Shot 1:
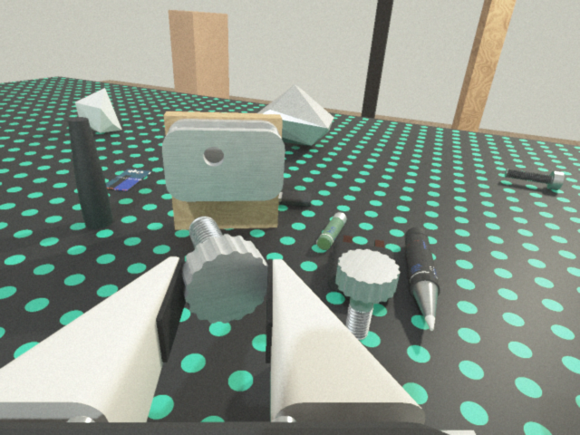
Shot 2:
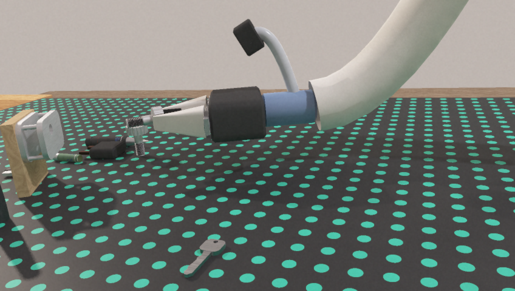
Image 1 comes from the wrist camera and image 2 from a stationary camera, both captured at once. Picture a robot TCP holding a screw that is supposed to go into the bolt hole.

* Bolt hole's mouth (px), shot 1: (213, 156)
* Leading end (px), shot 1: (202, 228)
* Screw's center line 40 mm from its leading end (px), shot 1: (228, 284)
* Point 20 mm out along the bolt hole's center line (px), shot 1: (212, 168)
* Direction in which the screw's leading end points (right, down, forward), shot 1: [-0.39, -0.45, 0.80]
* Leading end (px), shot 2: (126, 123)
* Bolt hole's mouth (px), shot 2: (50, 129)
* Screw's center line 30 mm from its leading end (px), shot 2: (152, 119)
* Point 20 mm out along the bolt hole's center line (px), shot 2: (69, 127)
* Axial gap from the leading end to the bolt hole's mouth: 85.4 mm
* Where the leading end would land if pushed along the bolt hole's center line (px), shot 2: (50, 132)
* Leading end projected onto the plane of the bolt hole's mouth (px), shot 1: (210, 160)
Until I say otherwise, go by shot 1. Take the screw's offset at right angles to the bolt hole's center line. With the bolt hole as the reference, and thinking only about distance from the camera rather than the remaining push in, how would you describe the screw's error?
Further from the camera than the target
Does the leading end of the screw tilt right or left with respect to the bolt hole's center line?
Left
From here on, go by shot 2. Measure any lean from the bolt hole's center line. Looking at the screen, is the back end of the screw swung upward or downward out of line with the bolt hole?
upward
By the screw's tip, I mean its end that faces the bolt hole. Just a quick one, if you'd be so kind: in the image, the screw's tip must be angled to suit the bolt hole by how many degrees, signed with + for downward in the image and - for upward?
-3°
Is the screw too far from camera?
No
